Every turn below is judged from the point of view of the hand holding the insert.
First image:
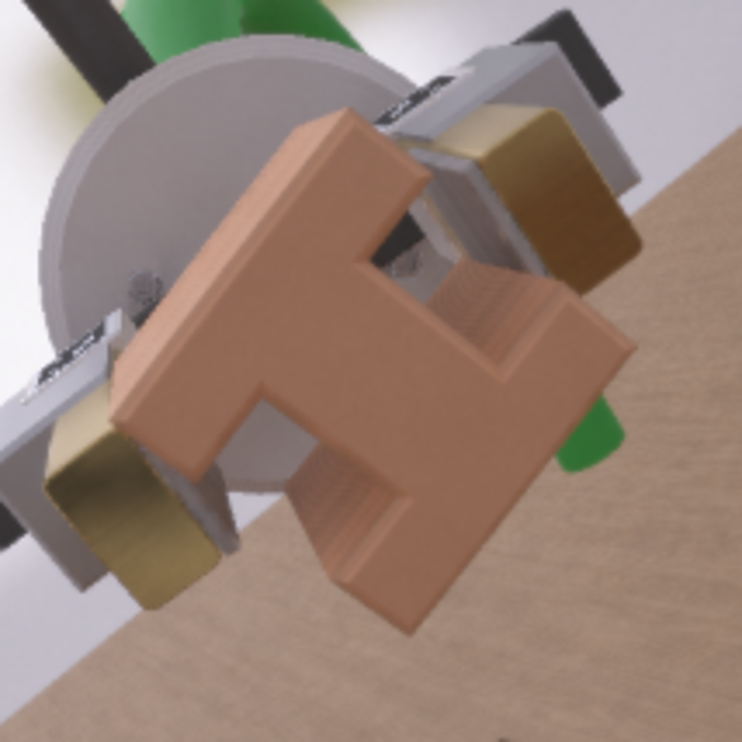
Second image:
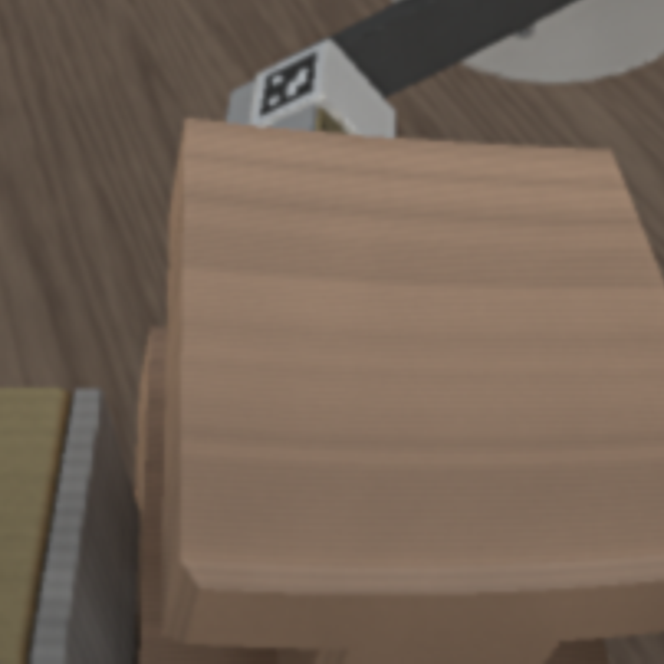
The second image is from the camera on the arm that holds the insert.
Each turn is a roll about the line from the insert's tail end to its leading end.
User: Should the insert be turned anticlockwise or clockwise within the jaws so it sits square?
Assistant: anticlockwise
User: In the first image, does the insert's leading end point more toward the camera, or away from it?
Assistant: toward
